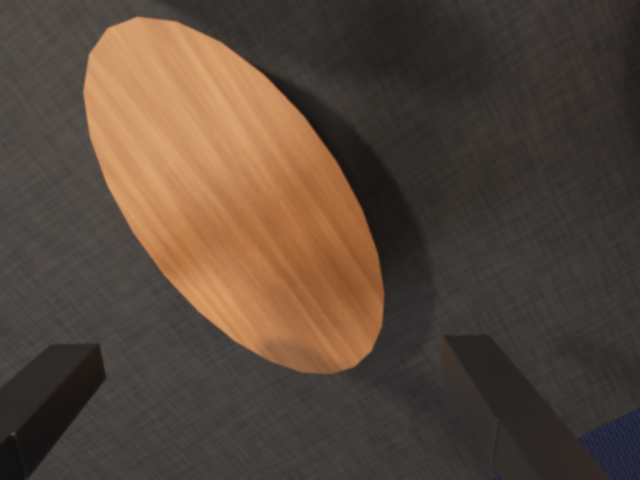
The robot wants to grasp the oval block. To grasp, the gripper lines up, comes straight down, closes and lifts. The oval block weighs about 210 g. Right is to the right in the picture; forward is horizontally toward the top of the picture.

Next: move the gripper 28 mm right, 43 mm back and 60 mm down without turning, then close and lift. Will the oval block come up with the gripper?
No.
